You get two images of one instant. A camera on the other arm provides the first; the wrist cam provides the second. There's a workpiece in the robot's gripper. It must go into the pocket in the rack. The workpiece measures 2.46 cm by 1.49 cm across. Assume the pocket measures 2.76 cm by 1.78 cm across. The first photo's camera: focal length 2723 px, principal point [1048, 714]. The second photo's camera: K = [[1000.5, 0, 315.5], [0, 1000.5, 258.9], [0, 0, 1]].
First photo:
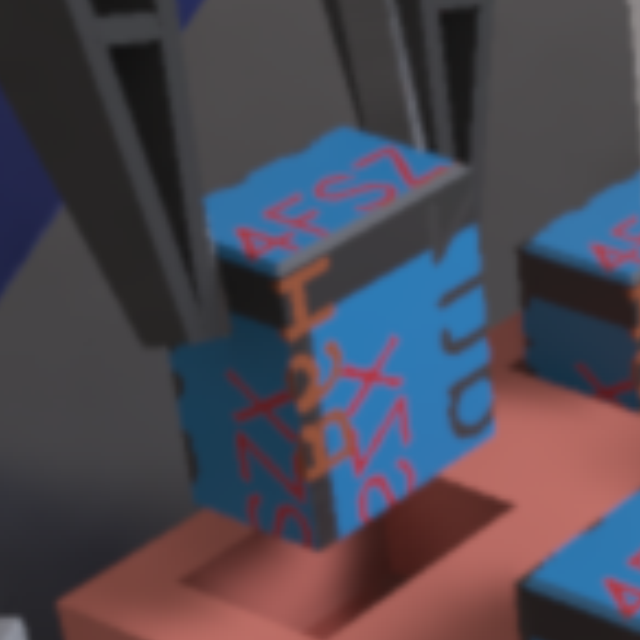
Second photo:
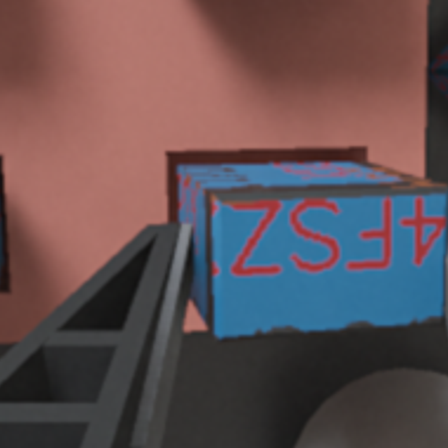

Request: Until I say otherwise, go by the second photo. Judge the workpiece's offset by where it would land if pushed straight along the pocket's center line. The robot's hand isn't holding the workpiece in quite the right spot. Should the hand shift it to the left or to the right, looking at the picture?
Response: It should shift it to the right.
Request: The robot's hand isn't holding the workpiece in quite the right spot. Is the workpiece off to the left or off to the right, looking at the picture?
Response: It's off to the left.
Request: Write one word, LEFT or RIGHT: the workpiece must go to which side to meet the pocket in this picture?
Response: RIGHT
